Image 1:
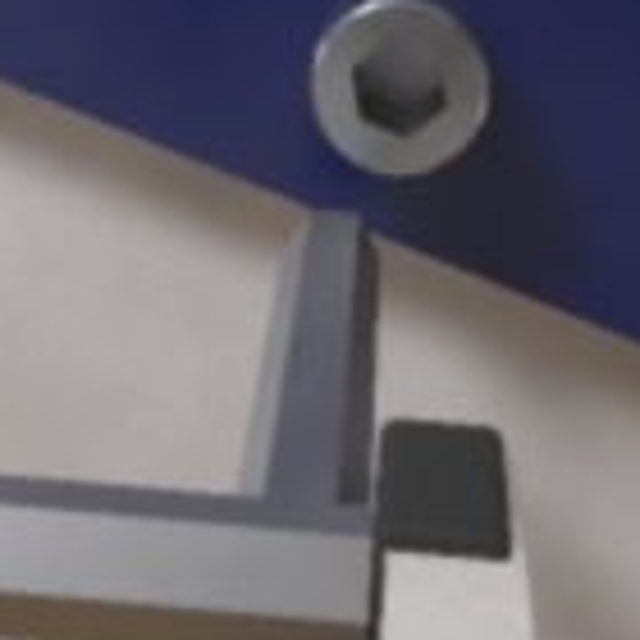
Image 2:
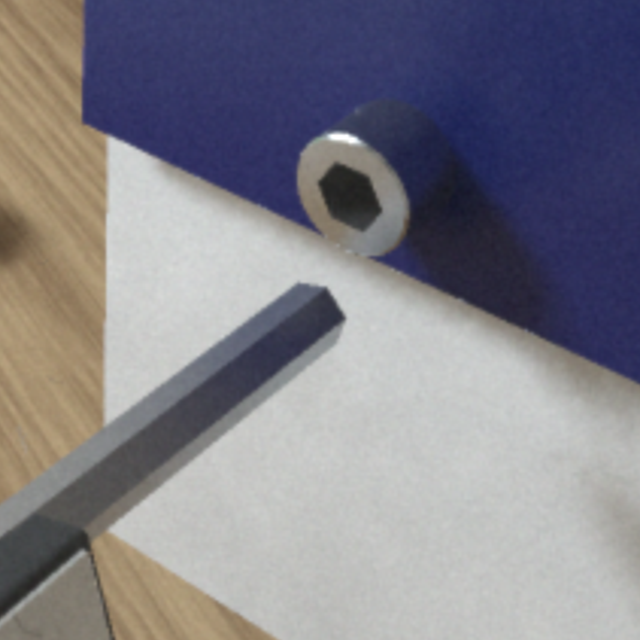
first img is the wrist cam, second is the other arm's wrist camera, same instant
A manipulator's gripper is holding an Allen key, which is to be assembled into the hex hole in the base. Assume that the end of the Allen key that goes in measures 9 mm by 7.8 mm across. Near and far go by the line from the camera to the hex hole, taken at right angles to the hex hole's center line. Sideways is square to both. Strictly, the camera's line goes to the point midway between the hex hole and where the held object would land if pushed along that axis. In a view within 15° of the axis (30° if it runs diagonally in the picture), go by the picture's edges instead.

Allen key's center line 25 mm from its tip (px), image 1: (321, 340)
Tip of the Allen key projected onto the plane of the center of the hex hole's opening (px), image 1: (334, 238)
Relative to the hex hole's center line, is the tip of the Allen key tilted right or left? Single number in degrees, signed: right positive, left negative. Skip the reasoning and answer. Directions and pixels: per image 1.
-0.6
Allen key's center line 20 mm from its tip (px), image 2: (225, 384)
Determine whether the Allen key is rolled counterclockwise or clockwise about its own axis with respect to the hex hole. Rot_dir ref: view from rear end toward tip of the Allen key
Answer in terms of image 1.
Counterclockwise
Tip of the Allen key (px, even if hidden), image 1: (332, 251)
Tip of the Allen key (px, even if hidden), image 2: (319, 310)
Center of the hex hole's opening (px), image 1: (399, 88)
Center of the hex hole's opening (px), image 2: (349, 197)
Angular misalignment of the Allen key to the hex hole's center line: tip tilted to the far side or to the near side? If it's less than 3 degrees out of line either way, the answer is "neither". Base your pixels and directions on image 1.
neither
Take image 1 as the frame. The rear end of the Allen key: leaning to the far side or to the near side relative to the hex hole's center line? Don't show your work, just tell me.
Near side
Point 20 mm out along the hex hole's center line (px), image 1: (395, 145)
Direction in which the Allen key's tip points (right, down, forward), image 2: [0.65, -0.31, 0.70]
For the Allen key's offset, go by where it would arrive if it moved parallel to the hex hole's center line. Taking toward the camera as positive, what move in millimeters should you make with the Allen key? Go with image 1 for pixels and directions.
15 mm
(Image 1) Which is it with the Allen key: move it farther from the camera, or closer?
Move it closer to the camera, 15 mm.
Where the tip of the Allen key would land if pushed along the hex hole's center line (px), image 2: (337, 296)
